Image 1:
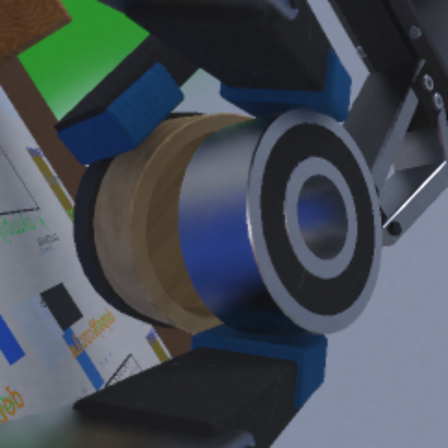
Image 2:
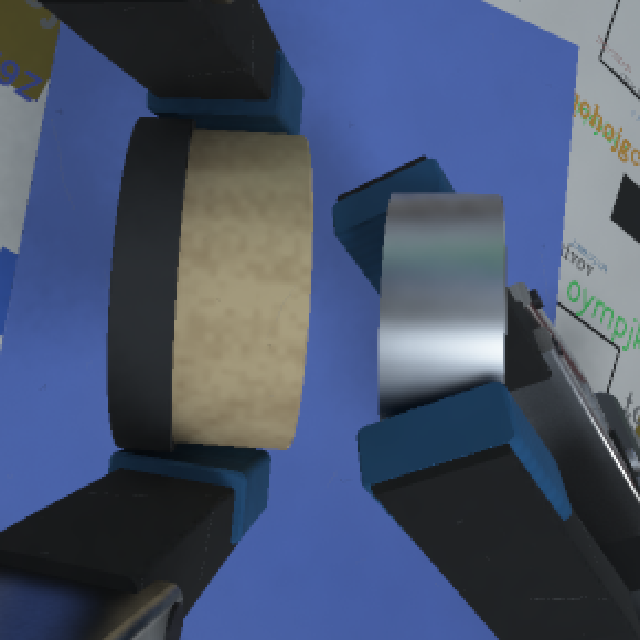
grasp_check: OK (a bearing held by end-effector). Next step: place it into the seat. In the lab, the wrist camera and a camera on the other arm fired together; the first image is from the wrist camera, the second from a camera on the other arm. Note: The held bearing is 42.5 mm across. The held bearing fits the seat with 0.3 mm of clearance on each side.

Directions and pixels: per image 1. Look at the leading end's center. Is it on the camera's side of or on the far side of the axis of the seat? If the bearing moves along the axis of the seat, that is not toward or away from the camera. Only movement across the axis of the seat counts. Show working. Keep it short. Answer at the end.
Image 1: leading end at (256, 226), seat at (231, 224)
Image 2: leading end at (390, 320), seat at (294, 290)
Let g be the gap along the axis, d the offset away from image 1's camera, and s the offset downward in image 1
s ≈ -0.1 mm
In image 1 it looks 5.1 mm out along the axis: 0.57 g + 0.82 d = 5.1
In image 2 it looks 16.1 mm out along the axis: 1.0 g + 0.06 d - 0.07 s = 16.1
Solving: g = 16.4 mm, d = -5.2 mm
Answer: camera's side

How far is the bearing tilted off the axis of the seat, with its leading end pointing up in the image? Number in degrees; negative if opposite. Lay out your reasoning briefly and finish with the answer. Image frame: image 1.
Leading end at (256, 226)
10 mm back along its center line: (295, 220)
If it were straight, that would be at (287, 230)
The difference has a component of 10.2 px up in the image
At about 5.23 px/mm, that's 10.2 / 5.23 = 2.0 mm
Its back end leans asin(2.0 / 10) = 12° that way, so its leading end points down in the image
Answer: -12

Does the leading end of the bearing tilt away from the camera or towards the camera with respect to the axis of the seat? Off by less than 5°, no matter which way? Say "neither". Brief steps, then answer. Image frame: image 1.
If it were straight, the bearing would be seen about 37° from end-on
It's seen about 49° from end-on
Its back end leans 49 - 37 = 12° away from the camera, so its leading end points towards the camera
Answer: towards
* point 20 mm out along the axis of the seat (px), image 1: (287, 230)
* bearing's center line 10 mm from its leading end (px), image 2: (453, 324)
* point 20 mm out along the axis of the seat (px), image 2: (417, 297)
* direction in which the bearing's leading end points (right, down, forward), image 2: [-0.95, -0.02, 0.31]
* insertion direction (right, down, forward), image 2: [-1.00, -0.06, 0.04]
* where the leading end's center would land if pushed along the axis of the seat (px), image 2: (291, 313)
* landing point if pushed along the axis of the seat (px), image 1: (212, 221)

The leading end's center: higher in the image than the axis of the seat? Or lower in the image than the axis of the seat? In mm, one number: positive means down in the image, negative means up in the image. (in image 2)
+4.0

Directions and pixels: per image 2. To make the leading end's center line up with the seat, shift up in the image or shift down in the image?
up
